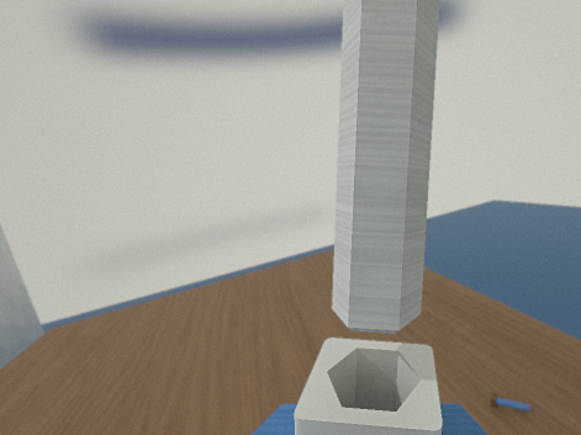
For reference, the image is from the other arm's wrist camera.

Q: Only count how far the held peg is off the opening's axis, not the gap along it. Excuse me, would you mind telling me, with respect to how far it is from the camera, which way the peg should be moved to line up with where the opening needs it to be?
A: Nearer the camera
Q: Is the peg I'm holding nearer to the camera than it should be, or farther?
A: It's farther than it should be.
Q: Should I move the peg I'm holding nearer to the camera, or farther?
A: I should move it nearer.
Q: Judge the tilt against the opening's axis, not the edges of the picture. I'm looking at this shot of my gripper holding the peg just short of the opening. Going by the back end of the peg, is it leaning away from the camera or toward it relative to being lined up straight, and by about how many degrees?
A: Away from the camera, 7°
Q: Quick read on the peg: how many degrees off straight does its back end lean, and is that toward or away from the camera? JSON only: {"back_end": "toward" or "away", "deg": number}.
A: {"back_end": "away", "deg": 7}
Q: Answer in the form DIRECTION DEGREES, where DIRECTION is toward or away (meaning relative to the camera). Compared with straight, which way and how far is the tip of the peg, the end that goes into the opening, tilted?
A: toward 7
